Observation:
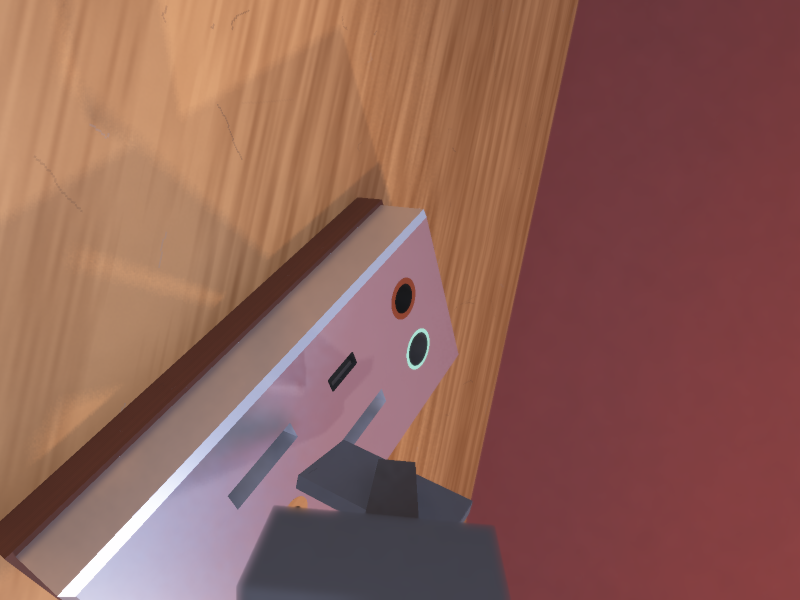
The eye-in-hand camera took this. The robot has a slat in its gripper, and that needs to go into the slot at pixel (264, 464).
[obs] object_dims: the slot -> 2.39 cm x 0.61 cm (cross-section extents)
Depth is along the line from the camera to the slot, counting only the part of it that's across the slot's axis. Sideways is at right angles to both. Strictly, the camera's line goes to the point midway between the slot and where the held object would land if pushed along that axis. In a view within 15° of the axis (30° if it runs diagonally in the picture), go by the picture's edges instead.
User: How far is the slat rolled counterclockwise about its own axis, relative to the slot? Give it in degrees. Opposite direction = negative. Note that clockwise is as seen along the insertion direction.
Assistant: -31.3
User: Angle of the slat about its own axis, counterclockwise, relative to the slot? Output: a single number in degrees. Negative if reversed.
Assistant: -31.3
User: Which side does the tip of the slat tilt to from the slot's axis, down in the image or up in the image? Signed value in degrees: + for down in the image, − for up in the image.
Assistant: -2.2
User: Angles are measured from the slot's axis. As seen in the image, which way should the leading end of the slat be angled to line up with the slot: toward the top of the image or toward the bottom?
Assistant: bottom
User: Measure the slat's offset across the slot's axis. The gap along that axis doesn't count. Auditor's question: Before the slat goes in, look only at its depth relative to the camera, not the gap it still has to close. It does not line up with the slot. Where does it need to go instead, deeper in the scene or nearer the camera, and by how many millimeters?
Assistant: Nearer the camera, 5.7 mm
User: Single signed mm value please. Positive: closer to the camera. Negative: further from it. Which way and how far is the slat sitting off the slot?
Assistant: -5.7
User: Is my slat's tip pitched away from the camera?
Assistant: No.
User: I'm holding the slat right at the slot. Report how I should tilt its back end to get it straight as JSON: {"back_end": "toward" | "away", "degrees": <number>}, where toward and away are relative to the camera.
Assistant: {"back_end": "toward", "degrees": 14.1}
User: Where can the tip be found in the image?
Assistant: (320, 462)
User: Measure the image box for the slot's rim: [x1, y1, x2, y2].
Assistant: [227, 422, 297, 509]
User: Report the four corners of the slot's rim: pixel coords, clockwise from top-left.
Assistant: (290, 422), (297, 436), (237, 509), (227, 496)
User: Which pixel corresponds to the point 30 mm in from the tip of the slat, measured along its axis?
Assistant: (426, 514)
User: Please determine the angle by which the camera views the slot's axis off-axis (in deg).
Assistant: 50.0 degrees
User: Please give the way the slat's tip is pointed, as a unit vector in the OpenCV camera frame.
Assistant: [-0.88, -0.32, 0.35]
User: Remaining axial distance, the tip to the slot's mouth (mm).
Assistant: 11.6 mm
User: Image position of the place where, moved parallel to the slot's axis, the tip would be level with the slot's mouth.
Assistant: (288, 447)
